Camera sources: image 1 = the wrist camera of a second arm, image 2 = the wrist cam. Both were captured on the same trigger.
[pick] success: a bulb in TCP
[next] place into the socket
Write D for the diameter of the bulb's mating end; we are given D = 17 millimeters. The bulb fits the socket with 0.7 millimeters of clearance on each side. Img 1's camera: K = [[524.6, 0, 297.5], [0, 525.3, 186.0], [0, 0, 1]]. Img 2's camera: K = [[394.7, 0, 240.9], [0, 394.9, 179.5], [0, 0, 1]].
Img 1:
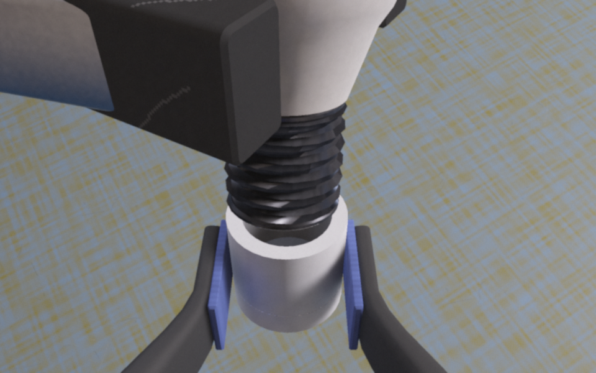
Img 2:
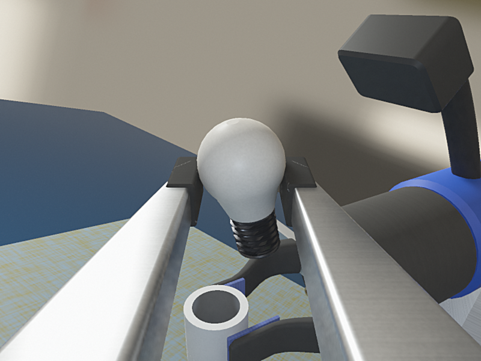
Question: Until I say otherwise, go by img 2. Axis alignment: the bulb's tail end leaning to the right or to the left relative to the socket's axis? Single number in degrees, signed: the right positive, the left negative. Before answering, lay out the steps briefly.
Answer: Leading end at (258, 245)
50 mm back along its center line: (232, 123)
If it were straight, that would be at (261, 116)
The difference has a component of 29.1 px to the left
At about 3.08 px/mm, that's 29.1 / 3.08 = 9.4 mm
Its tail end leans asin(9.4 / 50) = 11° that way, so its leading end points to the right
Answer: -11

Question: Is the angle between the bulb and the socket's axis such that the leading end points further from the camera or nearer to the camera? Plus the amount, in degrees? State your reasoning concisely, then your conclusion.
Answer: If it were straight, the bulb would be seen about 57° from end-on
It's seen about 52° from end-on
Its tail end leans 57 - 52 = 5° nearer to the camera, so its leading end points further from the camera
Answer: further, 5 degrees

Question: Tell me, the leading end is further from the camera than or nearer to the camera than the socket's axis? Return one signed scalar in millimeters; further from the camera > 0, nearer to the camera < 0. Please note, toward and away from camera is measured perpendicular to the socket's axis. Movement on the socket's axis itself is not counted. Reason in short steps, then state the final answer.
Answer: Img 2: leading end at (258, 245), socket at (216, 305)
Img 1: leading end at (283, 201), socket at (286, 212)
Let g be the gap along the axis, d the offset away from img 2's camera, and s the offset to the right in img 2
s ≈ 16.4 mm
In img 2 it looks 21.0 mm out along the axis: 0.75 g + 0.66 d - 0.05 s = 21.0
In img 1 it looks 1.7 mm out along the axis: 0.72 g - 0.36 d - 0.6 s = 1.7
Solving: g = 20.8 mm, d = 9.5 mm
Answer: +9.5

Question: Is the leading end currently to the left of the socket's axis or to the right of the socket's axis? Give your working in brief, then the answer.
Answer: Leading end at (258, 245), socket at (216, 305)
Gap along the axis ≈ 20.7 mm
Pushed straight in, it lands at (258, 289)
Its miss has a component of 41.9 px to the right
Scale that way ≈ 2.56 px/mm
Offset = 41.9 / 2.56 = 16.4 mm
Answer: right
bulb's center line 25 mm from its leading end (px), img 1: (284, 30)
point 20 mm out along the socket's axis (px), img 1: (285, 131)
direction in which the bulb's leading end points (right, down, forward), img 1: [-0.02, 0.87, 0.49]
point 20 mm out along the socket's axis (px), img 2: (214, 262)
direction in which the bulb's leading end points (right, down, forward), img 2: [0.19, 0.86, 0.48]
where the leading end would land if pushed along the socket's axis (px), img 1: (285, 288)
